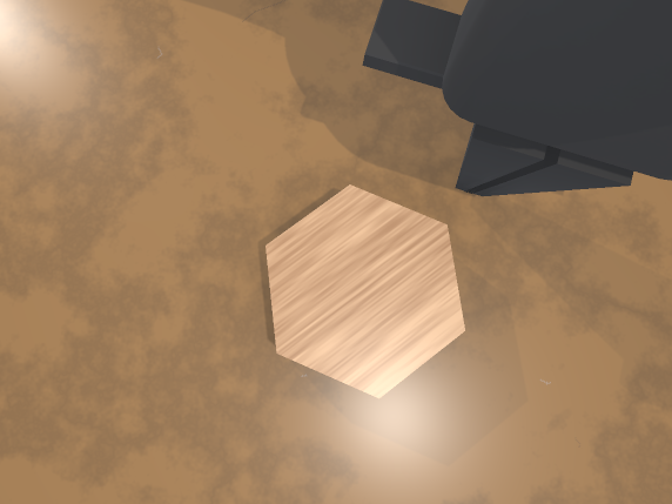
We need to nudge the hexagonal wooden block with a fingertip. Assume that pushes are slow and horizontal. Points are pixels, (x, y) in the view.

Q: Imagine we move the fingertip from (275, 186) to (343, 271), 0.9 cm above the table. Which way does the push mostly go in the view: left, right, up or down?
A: down

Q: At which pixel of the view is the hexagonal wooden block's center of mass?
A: (360, 290)

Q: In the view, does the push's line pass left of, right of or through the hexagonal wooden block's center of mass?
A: Through it

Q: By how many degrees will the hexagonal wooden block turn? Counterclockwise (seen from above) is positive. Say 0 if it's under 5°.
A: 0
